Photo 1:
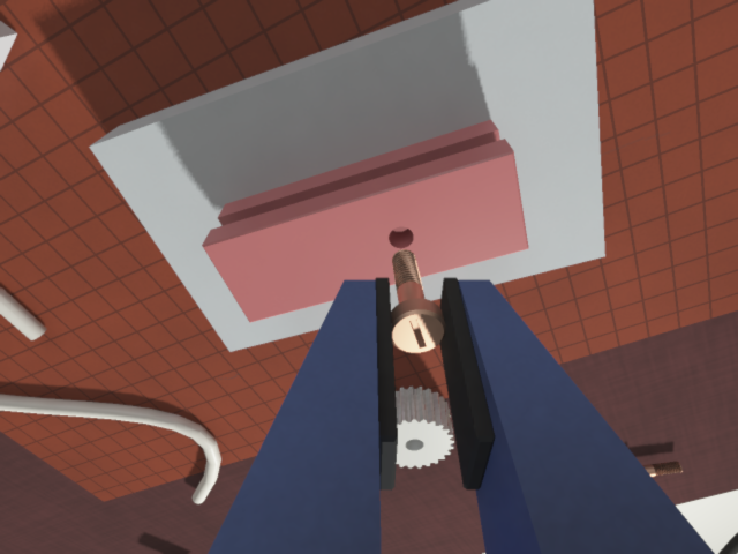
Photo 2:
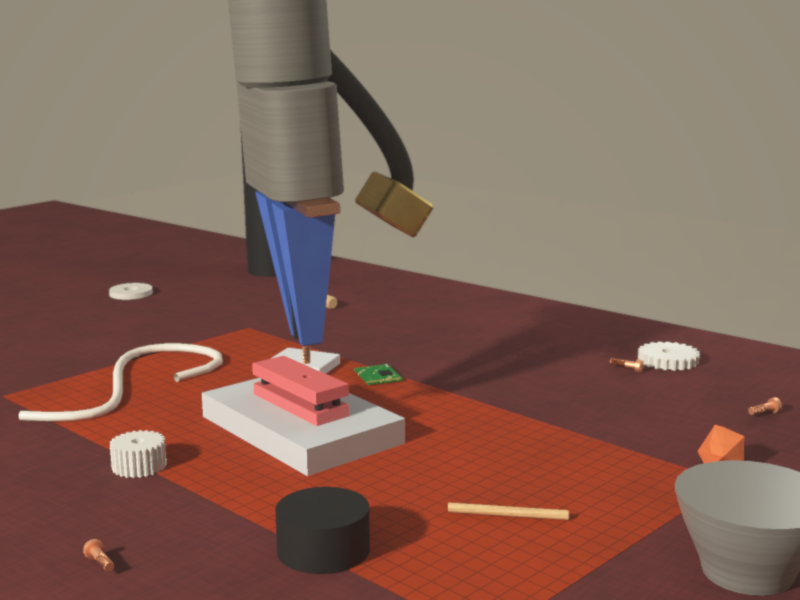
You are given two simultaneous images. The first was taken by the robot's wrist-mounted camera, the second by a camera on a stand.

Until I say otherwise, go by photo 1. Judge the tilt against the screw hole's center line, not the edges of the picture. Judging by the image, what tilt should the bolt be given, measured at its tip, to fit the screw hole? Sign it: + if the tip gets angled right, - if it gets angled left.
2°

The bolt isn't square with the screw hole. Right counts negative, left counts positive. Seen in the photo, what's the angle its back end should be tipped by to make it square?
2°

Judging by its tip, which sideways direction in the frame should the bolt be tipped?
Right
